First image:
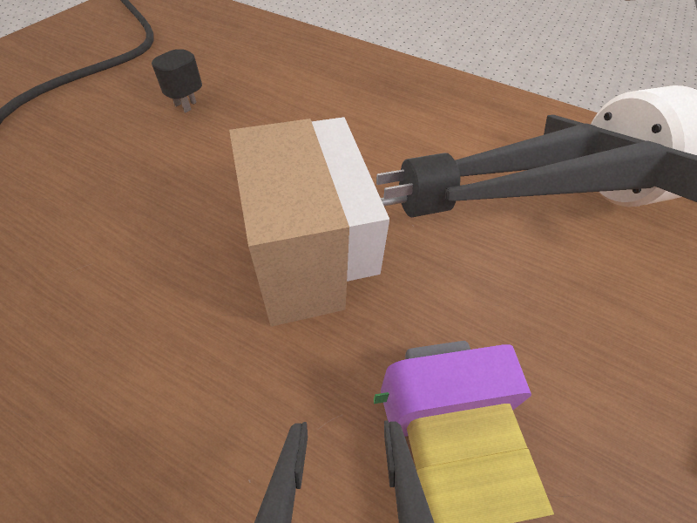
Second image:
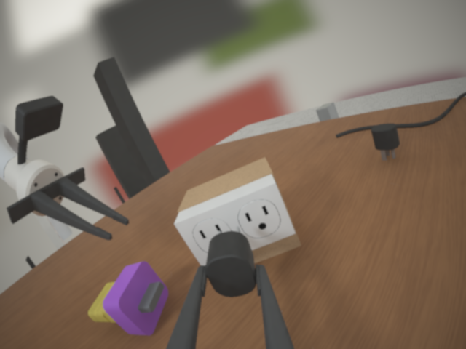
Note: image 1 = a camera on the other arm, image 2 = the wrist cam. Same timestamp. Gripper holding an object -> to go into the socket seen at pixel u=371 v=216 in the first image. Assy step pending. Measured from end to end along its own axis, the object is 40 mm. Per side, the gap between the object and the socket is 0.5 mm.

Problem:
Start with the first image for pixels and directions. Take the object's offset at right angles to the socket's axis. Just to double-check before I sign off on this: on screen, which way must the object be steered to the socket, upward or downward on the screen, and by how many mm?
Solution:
Downward, 10.5 mm

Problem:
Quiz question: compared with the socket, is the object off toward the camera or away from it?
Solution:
Away from it

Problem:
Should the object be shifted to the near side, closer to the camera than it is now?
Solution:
Yes
